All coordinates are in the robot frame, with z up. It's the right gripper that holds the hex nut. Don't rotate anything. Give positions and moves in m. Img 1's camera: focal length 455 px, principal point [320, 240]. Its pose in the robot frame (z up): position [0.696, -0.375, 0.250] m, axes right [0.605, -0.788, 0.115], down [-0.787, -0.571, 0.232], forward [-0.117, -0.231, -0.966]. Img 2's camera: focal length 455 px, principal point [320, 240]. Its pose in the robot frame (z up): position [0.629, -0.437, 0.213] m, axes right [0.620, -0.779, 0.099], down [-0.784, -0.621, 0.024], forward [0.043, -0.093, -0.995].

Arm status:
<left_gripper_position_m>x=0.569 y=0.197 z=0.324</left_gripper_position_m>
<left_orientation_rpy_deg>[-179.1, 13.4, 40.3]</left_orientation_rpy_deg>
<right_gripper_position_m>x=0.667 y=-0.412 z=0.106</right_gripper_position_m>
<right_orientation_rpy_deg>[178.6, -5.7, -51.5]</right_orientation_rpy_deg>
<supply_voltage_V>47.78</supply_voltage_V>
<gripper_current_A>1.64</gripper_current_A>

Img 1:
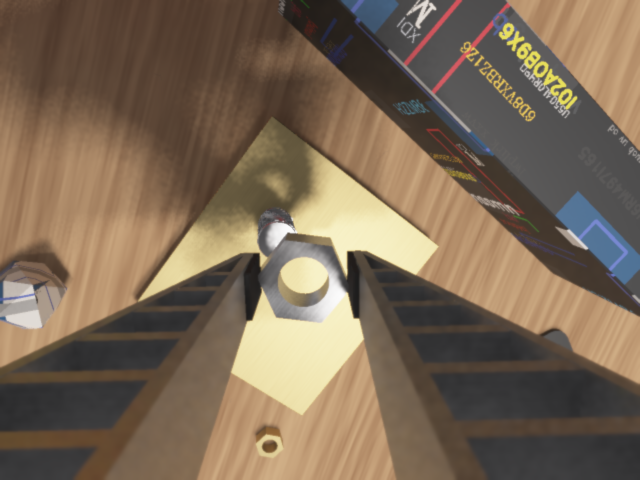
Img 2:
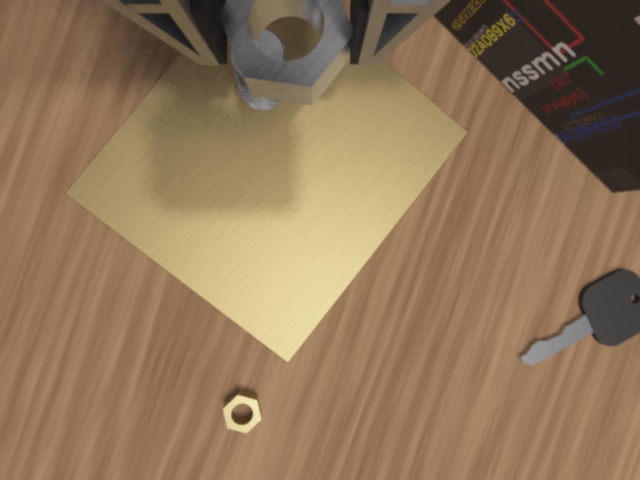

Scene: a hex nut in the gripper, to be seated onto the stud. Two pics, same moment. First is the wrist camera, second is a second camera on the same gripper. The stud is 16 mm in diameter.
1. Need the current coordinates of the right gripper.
x=0.667 y=-0.412 z=0.106
